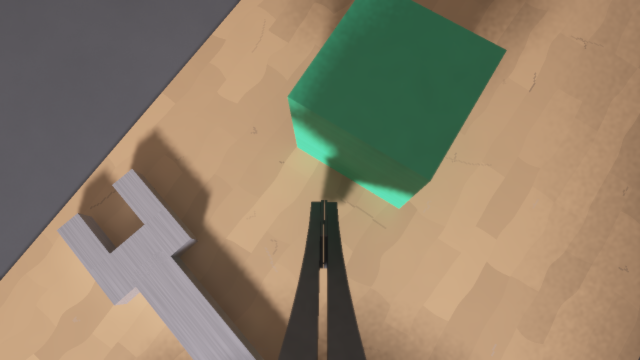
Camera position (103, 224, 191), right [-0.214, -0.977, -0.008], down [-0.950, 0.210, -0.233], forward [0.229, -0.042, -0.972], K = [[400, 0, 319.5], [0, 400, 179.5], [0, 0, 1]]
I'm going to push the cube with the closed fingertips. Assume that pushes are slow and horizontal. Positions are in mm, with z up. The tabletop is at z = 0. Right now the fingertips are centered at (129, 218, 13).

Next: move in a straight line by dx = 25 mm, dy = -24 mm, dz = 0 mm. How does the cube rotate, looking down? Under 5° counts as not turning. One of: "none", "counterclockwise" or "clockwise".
none
